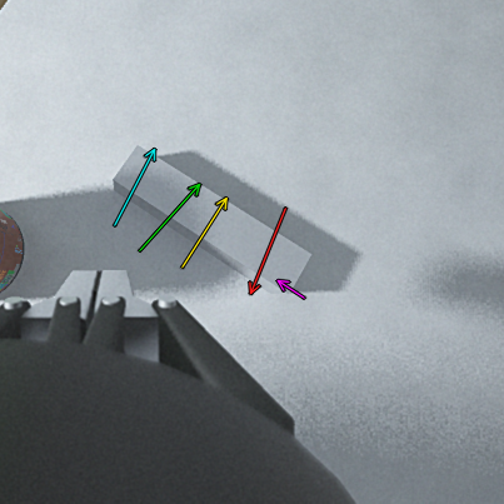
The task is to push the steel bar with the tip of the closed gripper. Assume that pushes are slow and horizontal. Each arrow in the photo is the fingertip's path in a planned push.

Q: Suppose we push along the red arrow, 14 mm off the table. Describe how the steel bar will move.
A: It slides, and turns clockwise by about 40° (seen from above).
